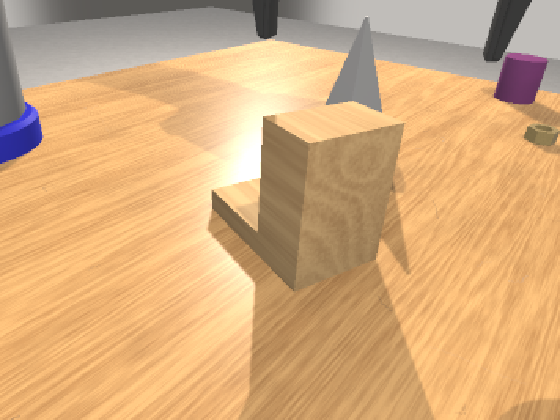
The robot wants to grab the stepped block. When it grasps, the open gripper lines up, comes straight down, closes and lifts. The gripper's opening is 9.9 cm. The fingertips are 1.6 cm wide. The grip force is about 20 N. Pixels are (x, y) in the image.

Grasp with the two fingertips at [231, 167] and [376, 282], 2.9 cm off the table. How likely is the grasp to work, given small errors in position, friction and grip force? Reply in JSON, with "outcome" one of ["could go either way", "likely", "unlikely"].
{"outcome": "likely"}
